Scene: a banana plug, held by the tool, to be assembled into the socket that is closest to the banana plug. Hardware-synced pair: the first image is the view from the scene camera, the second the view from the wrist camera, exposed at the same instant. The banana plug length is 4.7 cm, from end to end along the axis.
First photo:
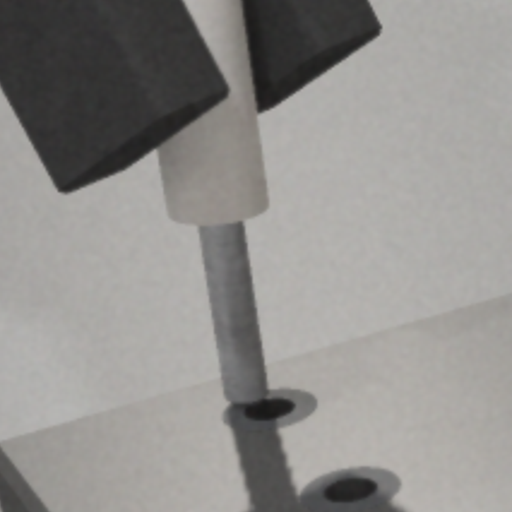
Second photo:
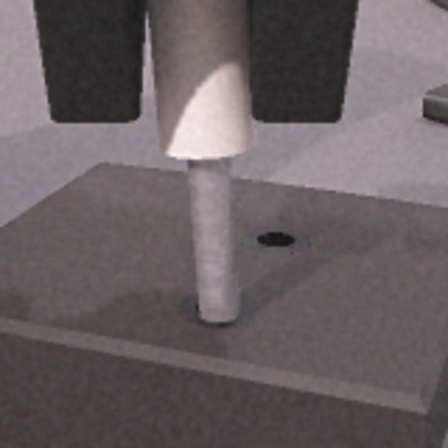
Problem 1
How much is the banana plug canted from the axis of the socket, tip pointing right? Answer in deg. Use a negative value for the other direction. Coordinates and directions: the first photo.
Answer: -3

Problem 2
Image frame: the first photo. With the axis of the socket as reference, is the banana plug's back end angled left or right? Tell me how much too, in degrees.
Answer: right, 3°

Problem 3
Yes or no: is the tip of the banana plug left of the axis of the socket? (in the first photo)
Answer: yes

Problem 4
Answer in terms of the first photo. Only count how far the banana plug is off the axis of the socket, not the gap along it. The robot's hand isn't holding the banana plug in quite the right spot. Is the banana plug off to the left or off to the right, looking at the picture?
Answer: It's off to the left.

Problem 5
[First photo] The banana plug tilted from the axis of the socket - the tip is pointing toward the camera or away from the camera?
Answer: toward

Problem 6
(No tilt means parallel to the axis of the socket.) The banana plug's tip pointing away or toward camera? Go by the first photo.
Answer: toward

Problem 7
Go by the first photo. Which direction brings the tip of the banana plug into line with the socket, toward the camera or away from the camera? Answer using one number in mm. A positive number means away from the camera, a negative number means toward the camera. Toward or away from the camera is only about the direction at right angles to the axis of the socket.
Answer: -2.3

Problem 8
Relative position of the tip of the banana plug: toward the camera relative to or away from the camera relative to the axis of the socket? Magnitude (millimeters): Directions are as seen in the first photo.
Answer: away, 2.3 mm

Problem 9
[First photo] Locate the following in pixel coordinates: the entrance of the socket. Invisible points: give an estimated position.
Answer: (269,409)

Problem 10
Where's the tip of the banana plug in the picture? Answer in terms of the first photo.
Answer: (247,400)

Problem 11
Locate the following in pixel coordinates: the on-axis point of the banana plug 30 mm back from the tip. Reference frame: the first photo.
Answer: (197,72)

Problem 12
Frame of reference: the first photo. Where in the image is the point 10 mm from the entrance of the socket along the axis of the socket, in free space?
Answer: (248,307)

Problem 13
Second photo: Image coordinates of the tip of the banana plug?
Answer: (220,318)

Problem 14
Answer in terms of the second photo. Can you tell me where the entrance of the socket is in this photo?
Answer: (218,308)

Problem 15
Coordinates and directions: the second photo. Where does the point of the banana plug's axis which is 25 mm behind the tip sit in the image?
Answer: (202,70)

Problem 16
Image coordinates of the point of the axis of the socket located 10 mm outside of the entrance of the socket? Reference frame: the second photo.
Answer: (219,216)

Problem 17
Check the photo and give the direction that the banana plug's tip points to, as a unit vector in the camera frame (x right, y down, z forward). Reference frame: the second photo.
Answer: [0.07, 0.87, 0.49]

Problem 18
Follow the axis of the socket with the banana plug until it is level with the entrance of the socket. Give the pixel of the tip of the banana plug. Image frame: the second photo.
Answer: (220,320)

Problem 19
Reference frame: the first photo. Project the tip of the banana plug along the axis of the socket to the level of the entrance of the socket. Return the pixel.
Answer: (248,403)

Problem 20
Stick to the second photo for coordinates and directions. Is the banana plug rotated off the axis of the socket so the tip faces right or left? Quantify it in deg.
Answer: right, 4°

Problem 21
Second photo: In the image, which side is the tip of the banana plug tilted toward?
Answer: Right
